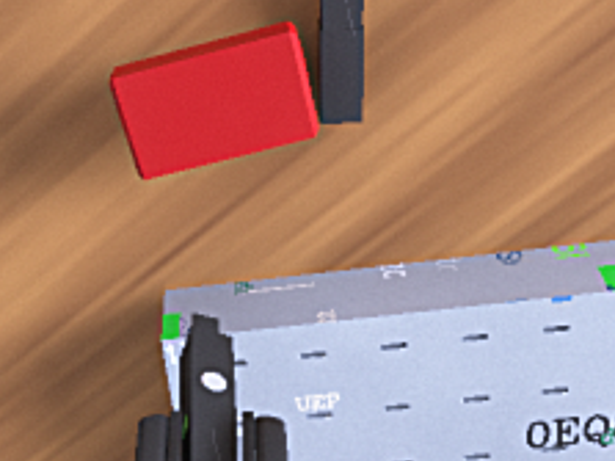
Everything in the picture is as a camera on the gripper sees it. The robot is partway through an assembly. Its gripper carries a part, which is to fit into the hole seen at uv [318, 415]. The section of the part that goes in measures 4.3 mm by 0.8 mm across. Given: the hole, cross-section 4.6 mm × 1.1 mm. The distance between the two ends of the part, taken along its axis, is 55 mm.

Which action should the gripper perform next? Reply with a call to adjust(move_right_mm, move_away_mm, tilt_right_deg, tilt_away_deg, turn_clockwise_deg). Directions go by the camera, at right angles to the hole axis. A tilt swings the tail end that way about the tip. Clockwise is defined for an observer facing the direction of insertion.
adjust(17.6, 33.3, -1, -7, -24)

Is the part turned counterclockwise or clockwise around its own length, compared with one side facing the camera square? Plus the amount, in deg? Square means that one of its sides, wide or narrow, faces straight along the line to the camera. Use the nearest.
Unclear from this view: probably between 47° clockwise and 14° clockwise. A closer look or another angle would help.

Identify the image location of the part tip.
(205, 317)

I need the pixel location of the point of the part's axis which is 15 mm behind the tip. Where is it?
(206, 380)

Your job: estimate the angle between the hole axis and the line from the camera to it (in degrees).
34

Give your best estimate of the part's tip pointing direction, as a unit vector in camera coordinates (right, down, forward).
[-0.02, -0.66, 0.76]

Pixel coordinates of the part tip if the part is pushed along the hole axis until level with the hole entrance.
(206, 256)
